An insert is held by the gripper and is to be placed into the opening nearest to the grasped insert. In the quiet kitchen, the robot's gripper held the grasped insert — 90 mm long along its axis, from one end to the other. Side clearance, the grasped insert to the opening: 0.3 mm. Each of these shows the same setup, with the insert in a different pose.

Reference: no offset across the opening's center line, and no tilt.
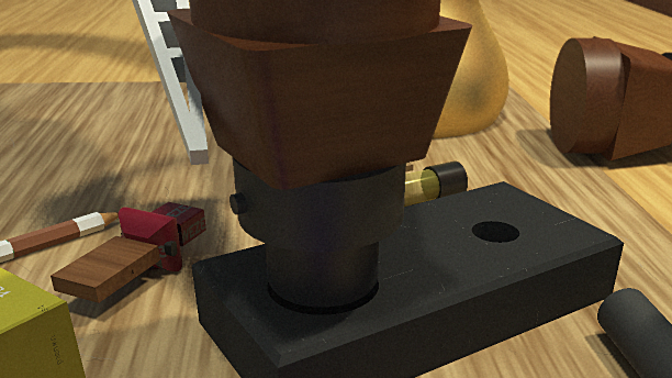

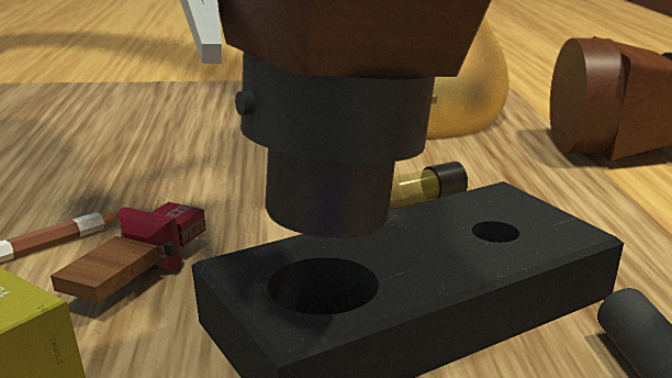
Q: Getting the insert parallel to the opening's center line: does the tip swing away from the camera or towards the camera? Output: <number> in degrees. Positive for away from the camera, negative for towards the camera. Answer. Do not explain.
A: 4
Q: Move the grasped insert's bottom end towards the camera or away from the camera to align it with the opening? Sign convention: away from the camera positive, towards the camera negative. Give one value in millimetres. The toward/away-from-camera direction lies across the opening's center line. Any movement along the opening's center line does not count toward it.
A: 9.6
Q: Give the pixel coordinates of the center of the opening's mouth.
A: [323, 284]

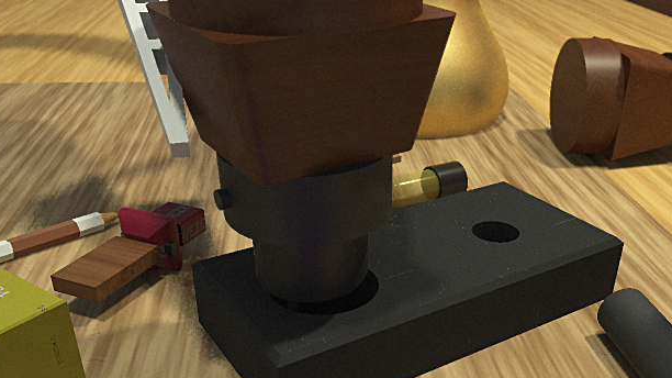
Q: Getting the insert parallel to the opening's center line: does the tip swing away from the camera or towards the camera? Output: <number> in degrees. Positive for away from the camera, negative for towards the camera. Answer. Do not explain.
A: -1
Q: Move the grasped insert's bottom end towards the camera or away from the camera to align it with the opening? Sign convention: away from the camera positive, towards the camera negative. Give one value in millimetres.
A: 0.7
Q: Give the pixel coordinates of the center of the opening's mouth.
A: [323, 284]

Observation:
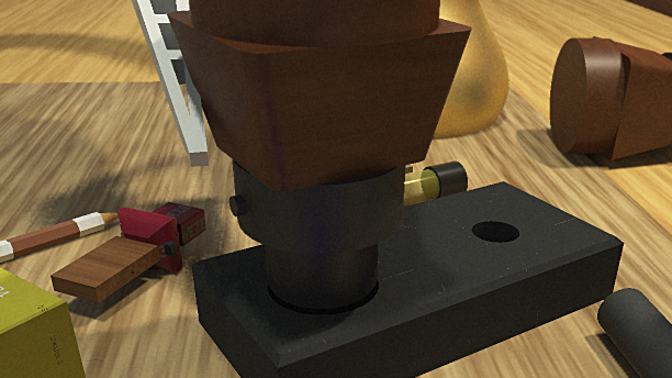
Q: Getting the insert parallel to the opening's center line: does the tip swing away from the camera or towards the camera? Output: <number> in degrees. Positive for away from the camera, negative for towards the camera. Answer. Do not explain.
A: 0
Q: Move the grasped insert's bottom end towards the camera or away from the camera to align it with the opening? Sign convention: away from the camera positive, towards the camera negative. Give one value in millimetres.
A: 0.0
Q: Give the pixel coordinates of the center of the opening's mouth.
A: [323, 284]

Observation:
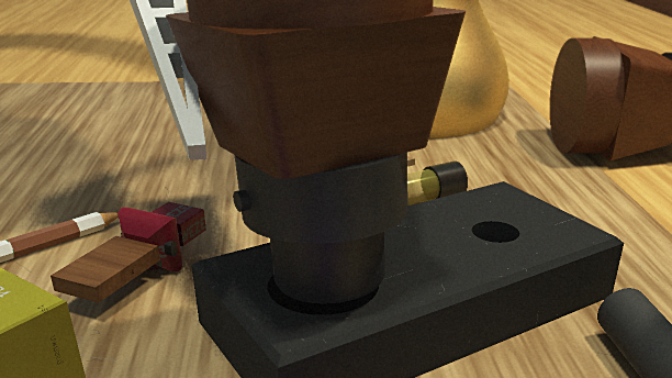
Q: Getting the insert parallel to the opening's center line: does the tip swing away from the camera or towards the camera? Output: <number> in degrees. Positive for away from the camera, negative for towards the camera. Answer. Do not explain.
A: 4
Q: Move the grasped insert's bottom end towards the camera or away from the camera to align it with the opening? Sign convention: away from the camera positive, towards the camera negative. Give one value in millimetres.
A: 0.9
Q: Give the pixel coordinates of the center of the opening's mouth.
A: [323, 284]

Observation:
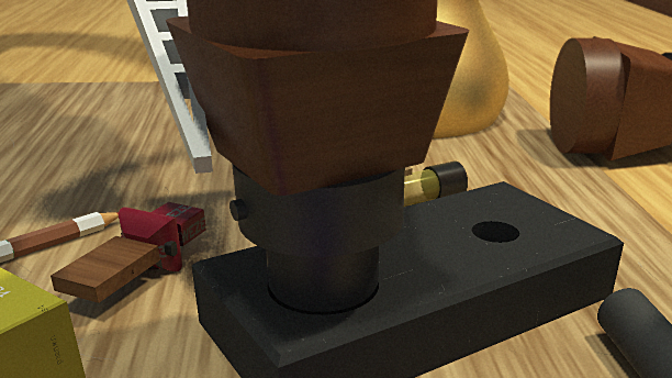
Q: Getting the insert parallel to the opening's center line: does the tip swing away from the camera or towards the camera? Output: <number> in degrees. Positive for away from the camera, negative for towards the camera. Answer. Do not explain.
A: 0
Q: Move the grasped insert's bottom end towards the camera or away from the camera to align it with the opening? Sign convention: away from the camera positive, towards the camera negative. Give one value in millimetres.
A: 0.0
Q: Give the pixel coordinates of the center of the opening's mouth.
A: [323, 284]
